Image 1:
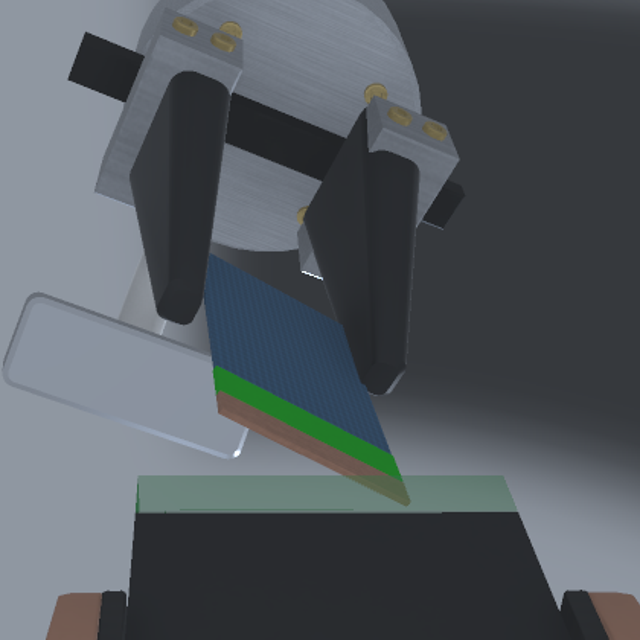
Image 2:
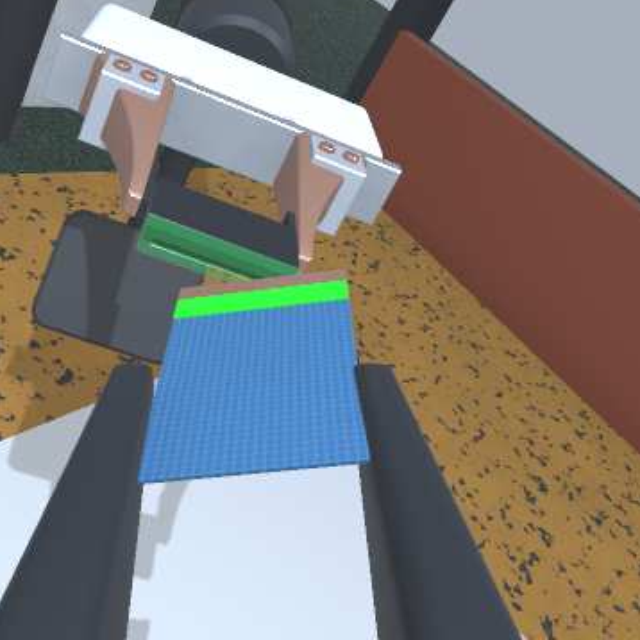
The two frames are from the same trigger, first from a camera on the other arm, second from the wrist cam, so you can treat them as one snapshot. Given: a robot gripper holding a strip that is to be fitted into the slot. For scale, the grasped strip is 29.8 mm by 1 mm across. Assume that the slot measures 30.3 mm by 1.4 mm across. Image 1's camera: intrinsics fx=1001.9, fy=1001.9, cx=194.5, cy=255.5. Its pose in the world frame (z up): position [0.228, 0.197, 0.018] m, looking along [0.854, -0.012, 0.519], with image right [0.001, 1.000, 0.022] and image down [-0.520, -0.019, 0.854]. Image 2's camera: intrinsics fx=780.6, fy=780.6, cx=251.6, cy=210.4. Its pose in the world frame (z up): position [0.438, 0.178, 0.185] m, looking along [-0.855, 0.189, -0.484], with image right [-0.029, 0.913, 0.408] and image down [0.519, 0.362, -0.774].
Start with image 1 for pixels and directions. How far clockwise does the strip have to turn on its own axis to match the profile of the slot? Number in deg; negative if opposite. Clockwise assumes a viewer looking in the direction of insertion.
32
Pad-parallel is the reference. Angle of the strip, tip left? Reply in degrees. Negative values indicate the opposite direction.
-3
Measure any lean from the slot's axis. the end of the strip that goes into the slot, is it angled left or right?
right
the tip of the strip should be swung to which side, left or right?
left
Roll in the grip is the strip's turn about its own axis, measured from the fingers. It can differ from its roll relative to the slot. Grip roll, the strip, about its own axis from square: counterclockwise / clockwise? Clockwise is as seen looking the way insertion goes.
counterclockwise
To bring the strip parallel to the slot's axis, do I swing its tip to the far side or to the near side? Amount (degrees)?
1° to the far side
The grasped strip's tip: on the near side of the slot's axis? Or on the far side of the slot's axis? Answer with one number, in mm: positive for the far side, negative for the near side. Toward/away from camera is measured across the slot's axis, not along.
15.3
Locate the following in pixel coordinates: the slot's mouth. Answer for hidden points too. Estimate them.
(318, 502)
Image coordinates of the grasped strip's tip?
(317, 459)
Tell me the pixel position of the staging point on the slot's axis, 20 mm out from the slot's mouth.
(300, 386)
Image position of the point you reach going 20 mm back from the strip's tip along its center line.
(294, 374)
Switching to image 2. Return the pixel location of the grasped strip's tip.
(262, 280)
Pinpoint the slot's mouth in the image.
(219, 265)
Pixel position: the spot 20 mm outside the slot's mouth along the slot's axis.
(215, 320)
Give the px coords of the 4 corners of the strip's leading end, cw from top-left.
(182, 288), (343, 268), (343, 273), (183, 292)
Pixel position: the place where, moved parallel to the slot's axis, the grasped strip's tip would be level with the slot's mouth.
(261, 215)
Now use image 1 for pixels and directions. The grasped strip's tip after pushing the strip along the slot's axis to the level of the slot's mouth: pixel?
(342, 611)
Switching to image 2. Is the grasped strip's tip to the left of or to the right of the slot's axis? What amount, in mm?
8.5 mm right
